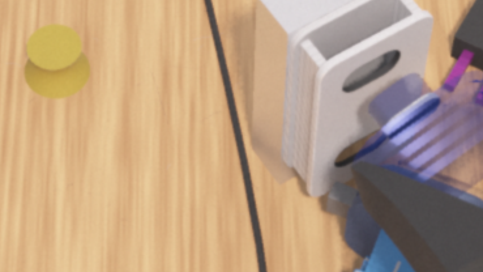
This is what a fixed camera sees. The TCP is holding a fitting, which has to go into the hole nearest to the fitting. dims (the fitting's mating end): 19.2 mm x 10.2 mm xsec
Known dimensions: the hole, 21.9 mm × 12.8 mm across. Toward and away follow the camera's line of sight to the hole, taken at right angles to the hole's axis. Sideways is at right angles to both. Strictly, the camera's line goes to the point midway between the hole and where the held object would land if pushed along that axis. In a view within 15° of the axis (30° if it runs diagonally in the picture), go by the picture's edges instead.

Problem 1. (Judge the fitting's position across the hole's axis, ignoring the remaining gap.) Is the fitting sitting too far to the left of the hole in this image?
No
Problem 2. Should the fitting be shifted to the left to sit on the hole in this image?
Yes
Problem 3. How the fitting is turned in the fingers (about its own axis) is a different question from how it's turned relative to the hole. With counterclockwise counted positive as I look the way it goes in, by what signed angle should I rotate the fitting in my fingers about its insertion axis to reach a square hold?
-16°
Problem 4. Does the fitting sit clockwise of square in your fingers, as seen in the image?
No
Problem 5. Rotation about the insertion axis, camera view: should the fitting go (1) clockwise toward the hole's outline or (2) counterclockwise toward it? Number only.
1
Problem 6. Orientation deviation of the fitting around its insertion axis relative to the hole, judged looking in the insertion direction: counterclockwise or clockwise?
counterclockwise
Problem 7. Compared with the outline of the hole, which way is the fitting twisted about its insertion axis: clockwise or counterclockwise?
It's twisted counterclockwise.
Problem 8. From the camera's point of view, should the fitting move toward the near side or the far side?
Toward the far side.
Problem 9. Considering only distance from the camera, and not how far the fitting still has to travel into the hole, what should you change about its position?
Move it farther from the camera
